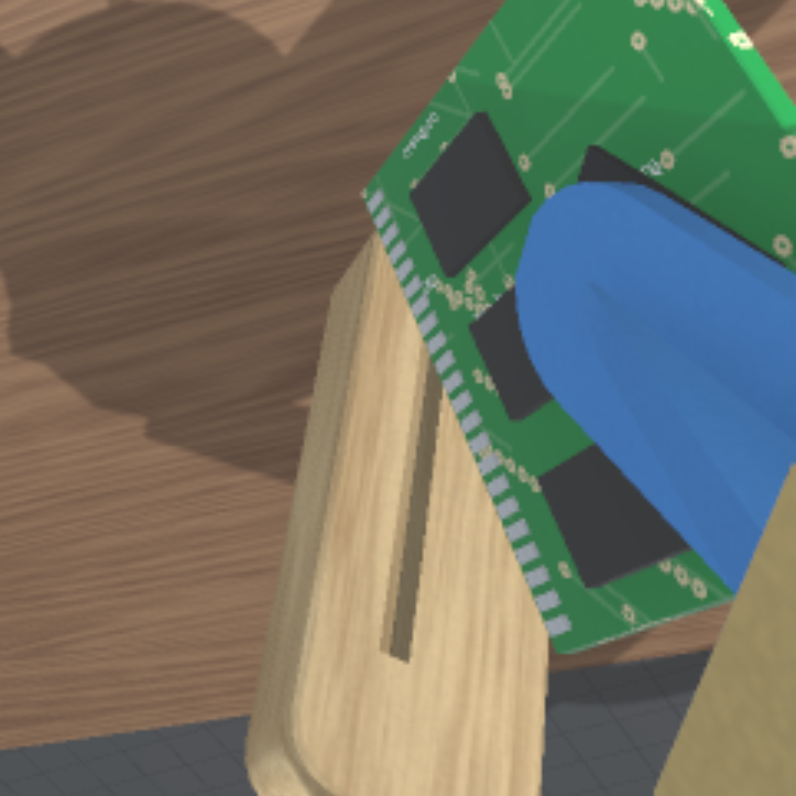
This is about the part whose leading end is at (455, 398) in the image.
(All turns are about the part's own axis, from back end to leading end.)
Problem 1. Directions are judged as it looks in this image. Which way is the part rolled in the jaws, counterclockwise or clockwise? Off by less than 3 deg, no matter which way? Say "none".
counterclockwise

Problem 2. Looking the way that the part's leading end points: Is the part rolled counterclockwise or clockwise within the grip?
counterclockwise

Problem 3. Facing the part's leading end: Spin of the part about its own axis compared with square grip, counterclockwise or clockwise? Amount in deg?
5 deg clockwise
